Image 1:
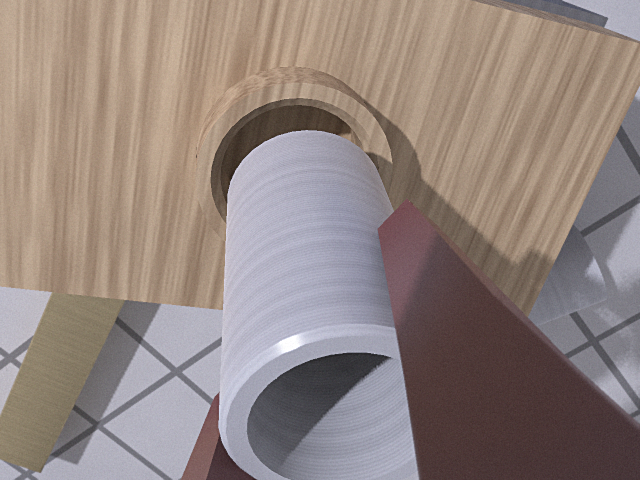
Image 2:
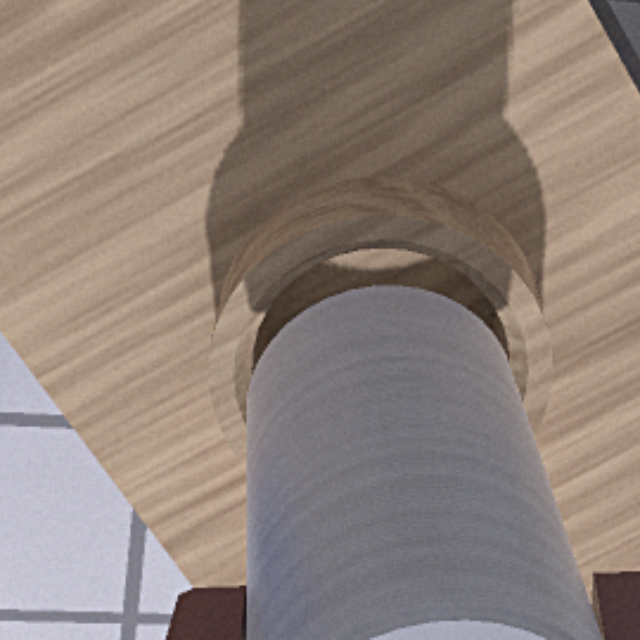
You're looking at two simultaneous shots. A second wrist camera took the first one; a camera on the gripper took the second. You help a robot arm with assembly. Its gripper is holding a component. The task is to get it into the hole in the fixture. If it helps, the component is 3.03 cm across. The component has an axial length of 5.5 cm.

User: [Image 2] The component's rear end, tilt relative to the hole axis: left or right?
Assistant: Right
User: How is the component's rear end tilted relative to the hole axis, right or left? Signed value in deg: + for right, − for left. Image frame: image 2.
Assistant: 4
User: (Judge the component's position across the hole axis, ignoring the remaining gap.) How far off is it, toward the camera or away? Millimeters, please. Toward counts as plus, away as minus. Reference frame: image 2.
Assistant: +1 mm
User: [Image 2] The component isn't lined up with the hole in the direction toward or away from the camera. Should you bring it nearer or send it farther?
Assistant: Farther
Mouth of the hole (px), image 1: (296, 180)
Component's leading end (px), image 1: (306, 203)
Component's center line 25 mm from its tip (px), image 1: (319, 279)
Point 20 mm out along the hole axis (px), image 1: (309, 227)
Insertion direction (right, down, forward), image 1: [-0.15, -0.50, 0.85]
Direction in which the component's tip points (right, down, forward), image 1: [-0.10, -0.54, 0.83]
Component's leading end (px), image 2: (382, 407)
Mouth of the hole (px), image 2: (381, 374)
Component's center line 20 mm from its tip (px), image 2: (399, 512)
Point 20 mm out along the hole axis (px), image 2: (384, 469)
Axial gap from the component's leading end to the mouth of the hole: 9 mm
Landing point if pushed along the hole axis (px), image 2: (381, 367)
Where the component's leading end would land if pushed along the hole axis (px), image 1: (300, 183)
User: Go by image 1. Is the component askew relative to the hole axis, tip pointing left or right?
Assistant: Right
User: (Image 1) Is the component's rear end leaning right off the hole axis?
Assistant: No
